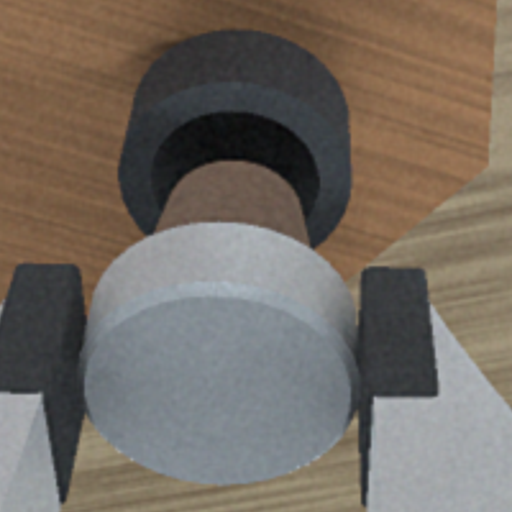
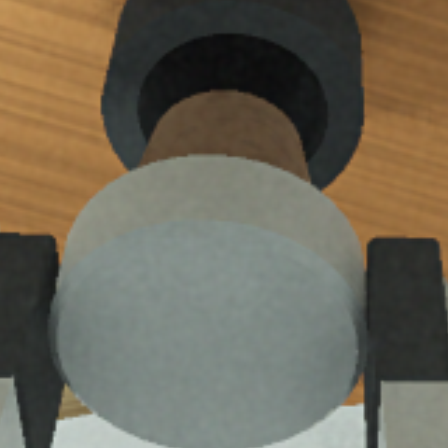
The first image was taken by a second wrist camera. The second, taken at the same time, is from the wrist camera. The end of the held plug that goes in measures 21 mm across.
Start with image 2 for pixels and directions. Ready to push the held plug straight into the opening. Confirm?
Yes. It's lined up and straight, so push it straight in.
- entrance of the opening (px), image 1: [235, 182]
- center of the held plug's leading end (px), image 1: [234, 216]
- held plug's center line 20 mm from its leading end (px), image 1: [224, 327]
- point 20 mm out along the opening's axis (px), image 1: [225, 283]
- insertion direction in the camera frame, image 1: [0.01, -0.58, 0.81]
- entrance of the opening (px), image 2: [233, 114]
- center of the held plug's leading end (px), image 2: [226, 154]
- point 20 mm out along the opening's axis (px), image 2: [222, 227]
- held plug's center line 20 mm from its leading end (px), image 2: [214, 275]
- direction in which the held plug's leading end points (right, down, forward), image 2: [0.01, -0.58, 0.81]
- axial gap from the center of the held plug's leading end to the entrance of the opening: 7 mm
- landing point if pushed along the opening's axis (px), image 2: [230, 115]
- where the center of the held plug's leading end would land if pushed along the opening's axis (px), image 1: [237, 181]
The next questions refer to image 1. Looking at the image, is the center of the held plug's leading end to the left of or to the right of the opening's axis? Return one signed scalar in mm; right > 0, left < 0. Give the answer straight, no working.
0
